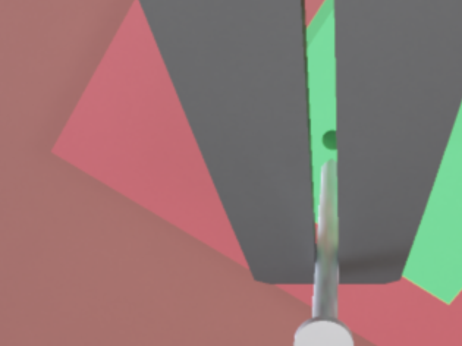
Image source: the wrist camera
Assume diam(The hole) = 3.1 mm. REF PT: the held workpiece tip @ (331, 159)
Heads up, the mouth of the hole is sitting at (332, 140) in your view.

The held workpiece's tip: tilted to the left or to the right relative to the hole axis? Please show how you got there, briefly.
Tip at (331, 159)
30 mm back along its center line: (327, 258)
If it were straight, that would be at (312, 262)
The difference has a component of 14.0 px to the right
At about 9.05 px/mm, that's 14.0 / 9.05 = 1.5 mm
Its tail end leans asin(1.5 / 30) = 3° that way, so its tip points to the left
=> Left

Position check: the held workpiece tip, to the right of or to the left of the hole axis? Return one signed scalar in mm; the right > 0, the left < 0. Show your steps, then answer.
Tip at (331, 159), hole at (332, 140)
Gap along the axis ≈ 6.2 mm
Pushed straight in, it lands at (334, 142)
Its miss has a component of 2.7 px to the right
Scale that way ≈ 7.11 px/mm
Offset = 2.7 / 7.11 = 0.4 mm
=> 0.4

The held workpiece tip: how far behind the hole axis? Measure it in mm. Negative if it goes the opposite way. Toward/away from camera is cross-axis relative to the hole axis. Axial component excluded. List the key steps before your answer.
Tip at (331, 159), hole at (332, 140)
Gap along the axis ≈ 6.2 mm
Pushed straight in, it lands at (334, 142)
Its miss has a component of 2.1 px away from the viewer
Scale that way ≈ 6.67 px/mm
Offset = 2.1 / 6.67 = 0.3 mm
=> 0.3

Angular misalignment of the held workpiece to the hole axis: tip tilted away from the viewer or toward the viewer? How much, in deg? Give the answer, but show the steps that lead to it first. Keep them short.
If it were straight, the held workpiece would be seen about 23° from end-on
It's seen about 21° from end-on
Its tail end leans 23 - 21 = 2° toward the viewer, so its tip points away from the viewer
=> Away, 2°
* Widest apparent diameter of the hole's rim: 22 px
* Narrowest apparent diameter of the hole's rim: 20 px
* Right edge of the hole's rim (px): (343, 142)
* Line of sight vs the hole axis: 21°
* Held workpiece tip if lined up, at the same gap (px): (329, 156)
